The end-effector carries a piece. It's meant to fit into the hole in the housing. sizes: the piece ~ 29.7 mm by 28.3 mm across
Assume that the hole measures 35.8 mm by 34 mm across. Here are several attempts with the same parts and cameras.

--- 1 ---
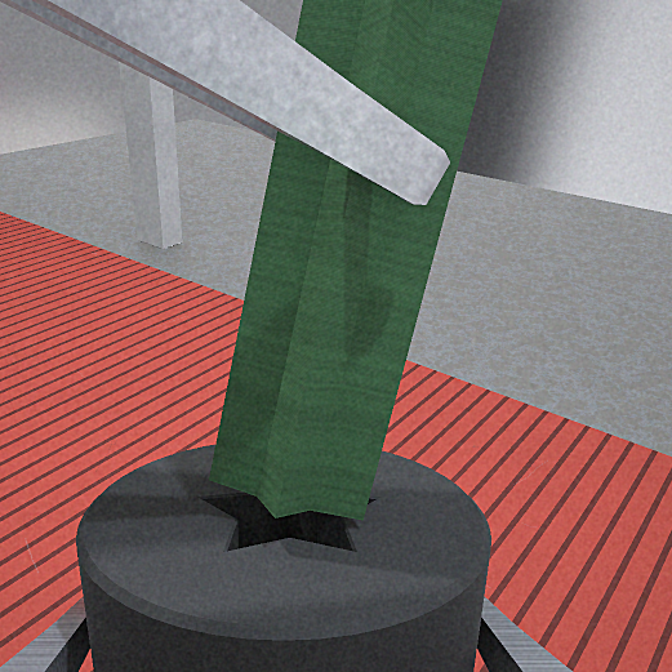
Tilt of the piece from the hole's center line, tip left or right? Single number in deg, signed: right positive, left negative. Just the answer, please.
-12

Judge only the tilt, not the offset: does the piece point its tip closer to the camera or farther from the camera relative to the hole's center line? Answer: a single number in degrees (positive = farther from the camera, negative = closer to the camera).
-7
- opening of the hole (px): [289, 510]
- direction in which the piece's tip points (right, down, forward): [-0.21, 0.94, 0.27]

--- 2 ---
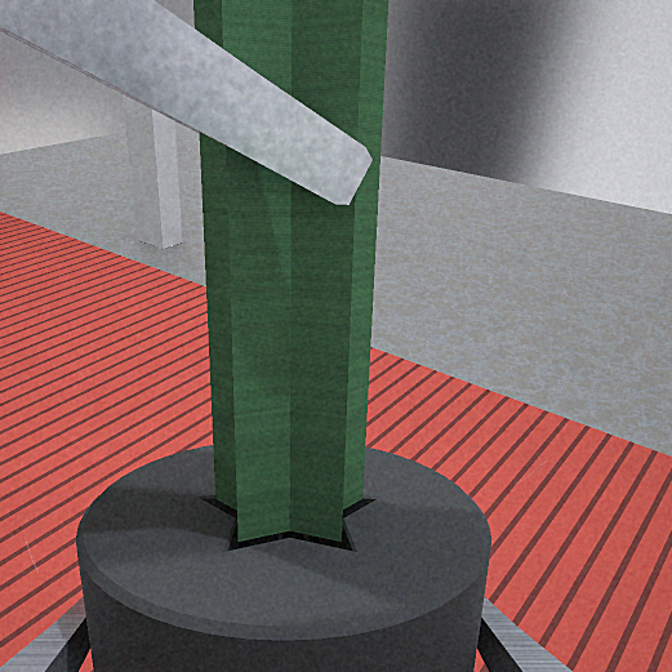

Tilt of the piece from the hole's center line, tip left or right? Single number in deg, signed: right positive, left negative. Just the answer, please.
0

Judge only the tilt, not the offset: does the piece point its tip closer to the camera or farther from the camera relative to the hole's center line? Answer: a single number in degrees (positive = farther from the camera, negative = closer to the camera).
0
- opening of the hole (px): [289, 510]
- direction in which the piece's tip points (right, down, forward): [0.00, 0.92, 0.39]

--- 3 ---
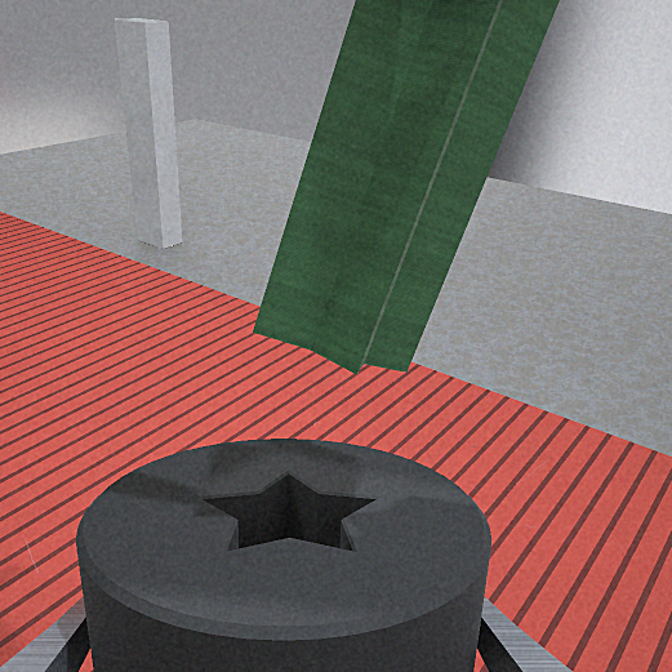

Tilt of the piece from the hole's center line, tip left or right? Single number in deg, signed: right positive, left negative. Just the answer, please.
-18

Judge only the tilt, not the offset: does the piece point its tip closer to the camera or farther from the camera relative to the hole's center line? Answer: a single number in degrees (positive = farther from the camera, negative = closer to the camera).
-1
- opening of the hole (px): [289, 510]
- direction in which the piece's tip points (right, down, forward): [-0.31, 0.88, 0.37]

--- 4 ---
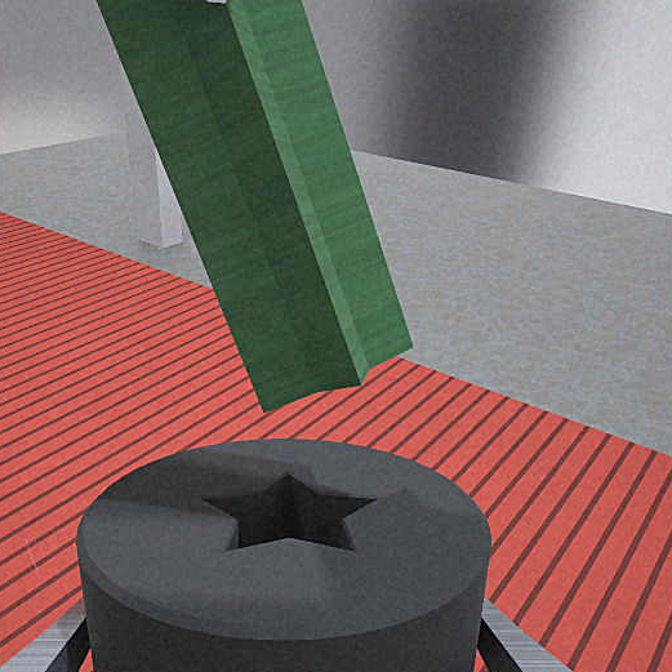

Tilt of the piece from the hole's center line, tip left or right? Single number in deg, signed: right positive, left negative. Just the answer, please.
21

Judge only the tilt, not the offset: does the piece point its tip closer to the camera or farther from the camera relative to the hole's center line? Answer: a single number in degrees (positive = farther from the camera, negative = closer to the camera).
-4
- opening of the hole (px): [289, 510]
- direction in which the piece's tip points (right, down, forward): [0.36, 0.89, 0.29]
